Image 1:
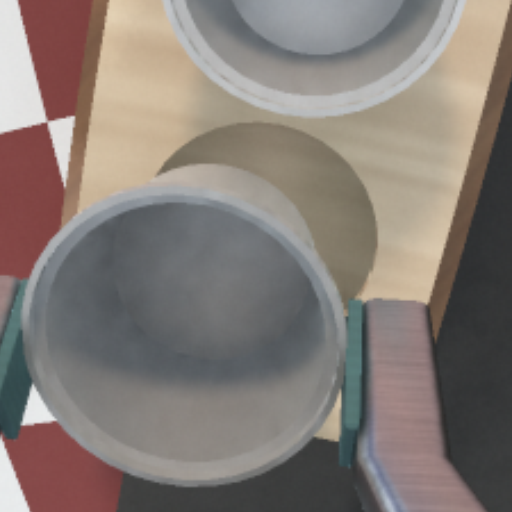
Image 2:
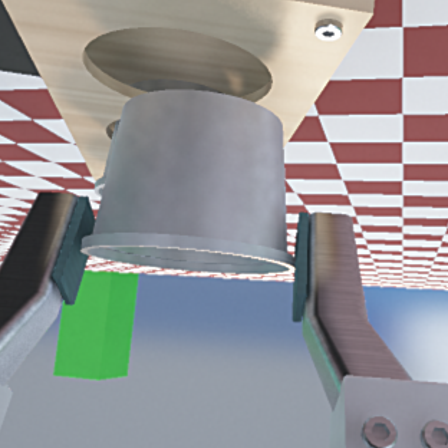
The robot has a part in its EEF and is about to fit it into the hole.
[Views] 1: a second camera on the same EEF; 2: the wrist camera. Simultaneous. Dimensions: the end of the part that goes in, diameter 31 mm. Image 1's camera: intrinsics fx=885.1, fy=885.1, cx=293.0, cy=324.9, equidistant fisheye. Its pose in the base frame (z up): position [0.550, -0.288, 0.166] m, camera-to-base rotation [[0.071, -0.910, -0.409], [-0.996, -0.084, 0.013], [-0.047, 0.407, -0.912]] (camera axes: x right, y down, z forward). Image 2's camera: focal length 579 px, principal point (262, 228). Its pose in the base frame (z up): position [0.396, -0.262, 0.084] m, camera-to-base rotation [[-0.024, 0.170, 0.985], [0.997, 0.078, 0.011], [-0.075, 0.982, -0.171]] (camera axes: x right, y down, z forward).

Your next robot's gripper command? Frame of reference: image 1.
Move the part 5 mm right and 3 mm closer to the camera. Then push it straight in.
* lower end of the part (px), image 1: (210, 267)
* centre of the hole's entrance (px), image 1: (257, 240)
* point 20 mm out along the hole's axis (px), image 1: (244, 287)
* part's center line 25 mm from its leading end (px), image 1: (183, 339)
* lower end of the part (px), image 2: (203, 122)
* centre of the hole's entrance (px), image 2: (179, 75)
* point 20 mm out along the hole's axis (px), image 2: (169, 172)
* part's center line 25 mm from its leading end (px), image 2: (191, 249)
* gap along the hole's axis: 10 mm
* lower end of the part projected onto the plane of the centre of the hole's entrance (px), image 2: (208, 75)
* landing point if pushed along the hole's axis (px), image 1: (219, 245)
